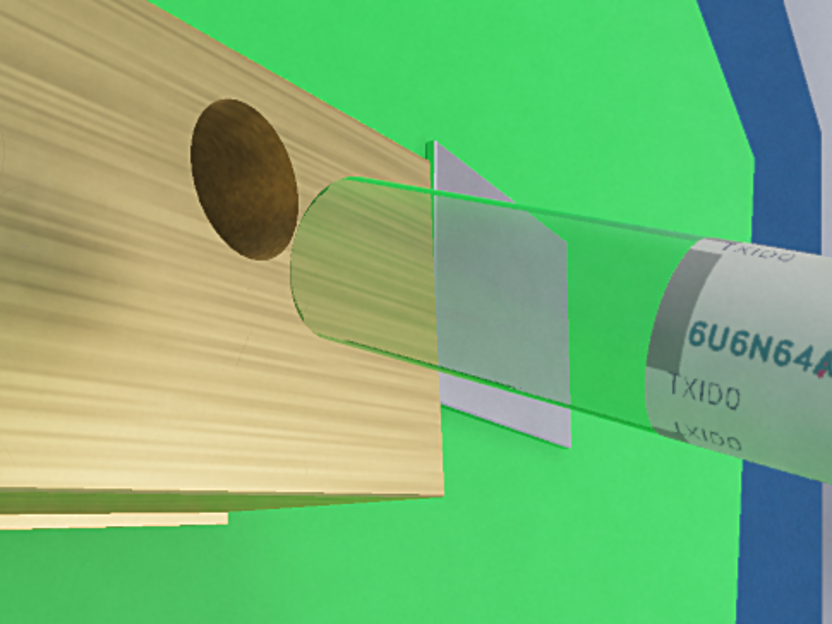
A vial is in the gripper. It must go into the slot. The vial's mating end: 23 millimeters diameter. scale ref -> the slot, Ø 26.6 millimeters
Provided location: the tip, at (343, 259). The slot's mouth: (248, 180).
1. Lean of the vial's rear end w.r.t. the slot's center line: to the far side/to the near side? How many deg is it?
11° to the near side

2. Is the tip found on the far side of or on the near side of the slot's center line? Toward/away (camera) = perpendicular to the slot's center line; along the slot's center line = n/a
Near side

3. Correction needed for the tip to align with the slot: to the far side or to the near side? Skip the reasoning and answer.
Far side

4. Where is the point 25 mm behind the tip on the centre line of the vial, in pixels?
(491, 293)

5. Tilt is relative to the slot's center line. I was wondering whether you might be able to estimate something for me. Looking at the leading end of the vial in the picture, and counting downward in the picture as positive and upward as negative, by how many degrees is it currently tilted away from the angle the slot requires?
-18°

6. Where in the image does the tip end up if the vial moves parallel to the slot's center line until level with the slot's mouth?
(190, 289)

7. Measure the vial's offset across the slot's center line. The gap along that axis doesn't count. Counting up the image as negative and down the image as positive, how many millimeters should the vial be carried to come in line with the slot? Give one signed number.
-14.4 mm

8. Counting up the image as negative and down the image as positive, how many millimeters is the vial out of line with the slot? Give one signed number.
+14.4 mm

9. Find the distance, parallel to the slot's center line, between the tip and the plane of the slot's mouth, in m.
0.0281 m

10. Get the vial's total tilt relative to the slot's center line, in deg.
20
